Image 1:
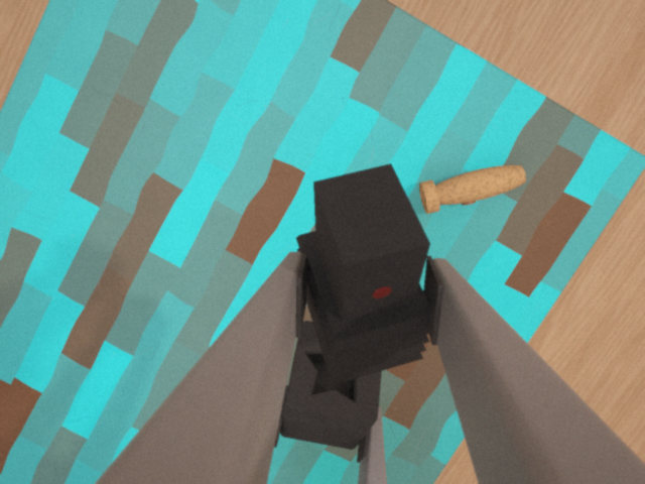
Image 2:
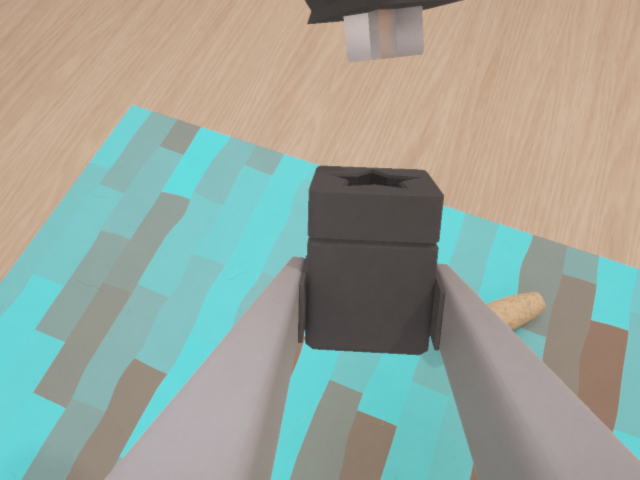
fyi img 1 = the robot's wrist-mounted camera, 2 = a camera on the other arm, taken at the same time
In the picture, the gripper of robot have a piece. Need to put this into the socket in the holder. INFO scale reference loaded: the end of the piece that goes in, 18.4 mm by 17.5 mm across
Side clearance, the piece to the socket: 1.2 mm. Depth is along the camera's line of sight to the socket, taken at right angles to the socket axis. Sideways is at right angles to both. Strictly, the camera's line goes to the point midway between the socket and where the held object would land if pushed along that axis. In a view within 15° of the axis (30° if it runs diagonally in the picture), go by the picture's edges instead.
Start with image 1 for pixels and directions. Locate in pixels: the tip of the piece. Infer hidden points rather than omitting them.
(357, 332)
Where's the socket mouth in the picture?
(337, 369)
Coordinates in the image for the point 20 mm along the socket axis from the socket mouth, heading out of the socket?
(346, 347)
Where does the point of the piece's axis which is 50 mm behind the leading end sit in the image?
(366, 243)
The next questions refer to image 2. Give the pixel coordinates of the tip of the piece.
(386, 58)
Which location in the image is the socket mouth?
(373, 178)
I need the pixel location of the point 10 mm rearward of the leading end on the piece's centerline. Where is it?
(384, 14)
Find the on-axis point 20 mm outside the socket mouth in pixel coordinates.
(378, 98)
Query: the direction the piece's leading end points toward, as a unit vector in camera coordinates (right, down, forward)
[0.11, 0.95, 0.30]
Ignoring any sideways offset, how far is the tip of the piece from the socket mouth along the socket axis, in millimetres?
29 mm
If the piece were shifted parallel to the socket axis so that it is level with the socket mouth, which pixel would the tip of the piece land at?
(379, 177)
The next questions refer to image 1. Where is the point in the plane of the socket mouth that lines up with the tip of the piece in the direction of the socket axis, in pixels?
(342, 365)
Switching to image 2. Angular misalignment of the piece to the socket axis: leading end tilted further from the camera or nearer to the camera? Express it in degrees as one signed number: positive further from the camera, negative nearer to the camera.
1
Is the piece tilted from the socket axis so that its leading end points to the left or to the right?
right
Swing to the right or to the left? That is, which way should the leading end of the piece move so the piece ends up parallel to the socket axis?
left
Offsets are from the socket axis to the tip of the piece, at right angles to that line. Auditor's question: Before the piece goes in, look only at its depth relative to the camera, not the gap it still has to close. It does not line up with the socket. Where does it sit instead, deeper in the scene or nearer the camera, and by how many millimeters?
Deeper in the scene, 2 mm
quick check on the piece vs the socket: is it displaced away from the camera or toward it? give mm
away from the camera, 2 mm
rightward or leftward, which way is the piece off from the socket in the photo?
rightward
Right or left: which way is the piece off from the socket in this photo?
It's off to the right.
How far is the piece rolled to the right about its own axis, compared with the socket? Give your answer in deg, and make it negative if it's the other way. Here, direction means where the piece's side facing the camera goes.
25
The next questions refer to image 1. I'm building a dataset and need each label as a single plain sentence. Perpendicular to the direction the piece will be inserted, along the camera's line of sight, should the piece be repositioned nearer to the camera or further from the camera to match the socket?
It should be repositioned nearer to the camera.
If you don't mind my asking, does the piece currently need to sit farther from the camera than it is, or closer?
closer
